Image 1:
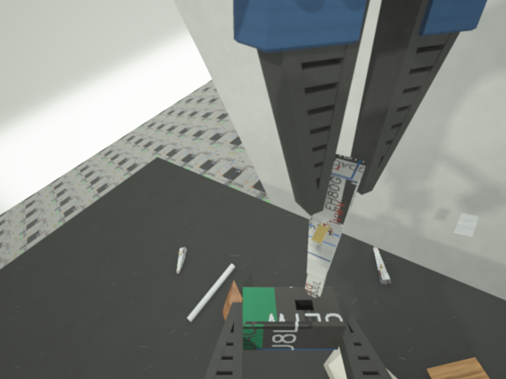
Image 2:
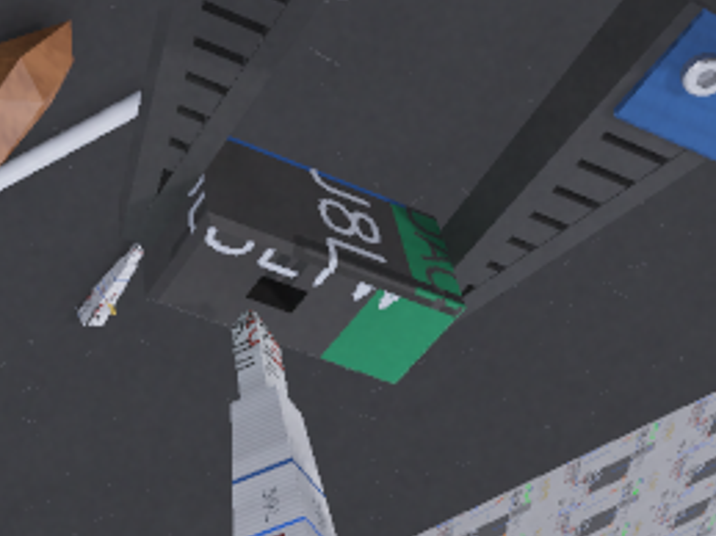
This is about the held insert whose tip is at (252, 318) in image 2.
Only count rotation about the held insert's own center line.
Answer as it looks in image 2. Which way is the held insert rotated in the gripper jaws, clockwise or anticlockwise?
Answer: Anticlockwise
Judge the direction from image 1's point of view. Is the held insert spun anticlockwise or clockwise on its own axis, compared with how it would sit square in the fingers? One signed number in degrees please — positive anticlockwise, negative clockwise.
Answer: 31
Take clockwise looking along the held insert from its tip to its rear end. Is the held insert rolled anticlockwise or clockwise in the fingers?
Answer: Clockwise
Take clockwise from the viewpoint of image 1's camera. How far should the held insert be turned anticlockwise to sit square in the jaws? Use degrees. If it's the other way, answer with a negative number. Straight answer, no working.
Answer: -31
